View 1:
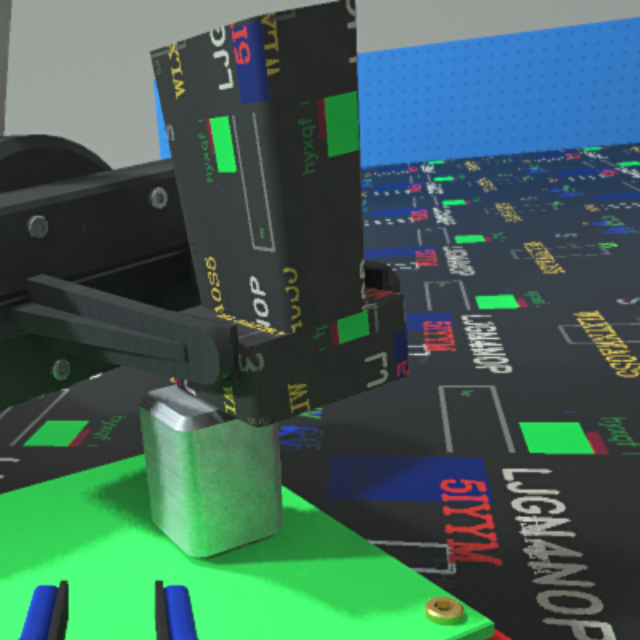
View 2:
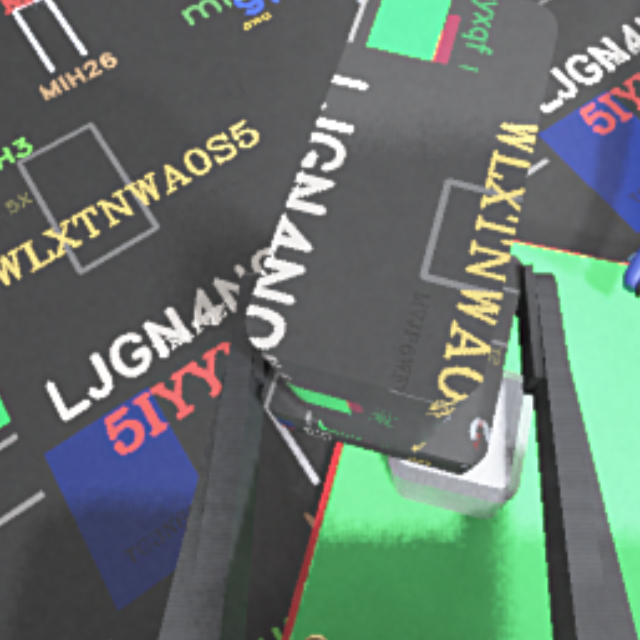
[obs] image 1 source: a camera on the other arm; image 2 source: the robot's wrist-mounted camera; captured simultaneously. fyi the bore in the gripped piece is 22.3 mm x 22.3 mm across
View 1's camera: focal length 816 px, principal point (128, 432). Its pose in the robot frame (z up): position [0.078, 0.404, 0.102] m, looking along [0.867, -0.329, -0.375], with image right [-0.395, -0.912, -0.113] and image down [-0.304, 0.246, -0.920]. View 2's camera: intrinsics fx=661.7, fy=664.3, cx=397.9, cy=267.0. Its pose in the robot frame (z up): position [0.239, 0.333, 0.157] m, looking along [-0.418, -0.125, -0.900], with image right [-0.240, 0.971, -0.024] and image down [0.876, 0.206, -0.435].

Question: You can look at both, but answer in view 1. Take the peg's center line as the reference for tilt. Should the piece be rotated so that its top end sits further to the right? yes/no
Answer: yes
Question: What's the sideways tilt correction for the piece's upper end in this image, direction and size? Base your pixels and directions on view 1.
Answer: Right, 4°
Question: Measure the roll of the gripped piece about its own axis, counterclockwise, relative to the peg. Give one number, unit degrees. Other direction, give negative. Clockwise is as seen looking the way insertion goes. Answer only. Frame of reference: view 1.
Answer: -1
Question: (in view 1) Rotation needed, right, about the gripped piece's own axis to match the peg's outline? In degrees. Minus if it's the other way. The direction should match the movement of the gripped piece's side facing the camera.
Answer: 1
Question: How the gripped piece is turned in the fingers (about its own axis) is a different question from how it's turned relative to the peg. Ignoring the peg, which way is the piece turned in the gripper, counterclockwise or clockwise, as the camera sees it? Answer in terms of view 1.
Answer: It's turned clockwise in the gripper.
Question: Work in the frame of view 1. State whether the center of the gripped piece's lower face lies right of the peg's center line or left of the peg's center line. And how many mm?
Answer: right, 15.8 mm
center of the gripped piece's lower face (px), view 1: (286, 380)
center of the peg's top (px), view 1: (205, 393)
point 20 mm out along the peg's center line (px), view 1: (197, 293)
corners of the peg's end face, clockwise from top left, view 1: (144, 392), (222, 372), (269, 395), (185, 418)
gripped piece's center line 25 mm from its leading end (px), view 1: (270, 251)
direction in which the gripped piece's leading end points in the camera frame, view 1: [0.19, 0.91, 0.37]
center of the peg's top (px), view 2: (463, 421)
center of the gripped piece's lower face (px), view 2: (395, 354)
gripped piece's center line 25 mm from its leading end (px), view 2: (401, 304)
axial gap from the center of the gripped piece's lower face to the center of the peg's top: 1.8 mm
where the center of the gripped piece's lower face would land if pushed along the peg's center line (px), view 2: (396, 357)
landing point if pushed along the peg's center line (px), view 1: (287, 388)
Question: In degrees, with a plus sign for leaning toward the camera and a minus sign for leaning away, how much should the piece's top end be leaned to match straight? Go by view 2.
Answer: -3°
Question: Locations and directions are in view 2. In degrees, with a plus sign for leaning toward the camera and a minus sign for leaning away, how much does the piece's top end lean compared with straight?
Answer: +3°
